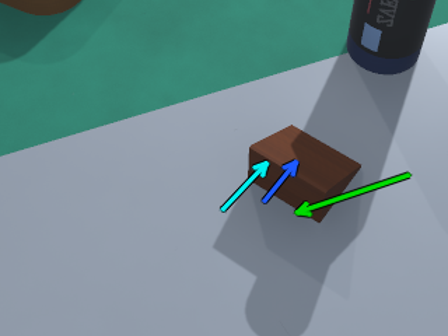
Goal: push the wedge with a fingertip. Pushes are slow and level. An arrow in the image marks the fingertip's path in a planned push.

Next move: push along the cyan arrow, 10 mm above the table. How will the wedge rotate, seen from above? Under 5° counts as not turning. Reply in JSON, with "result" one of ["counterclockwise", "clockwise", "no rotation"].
{"result": "clockwise"}
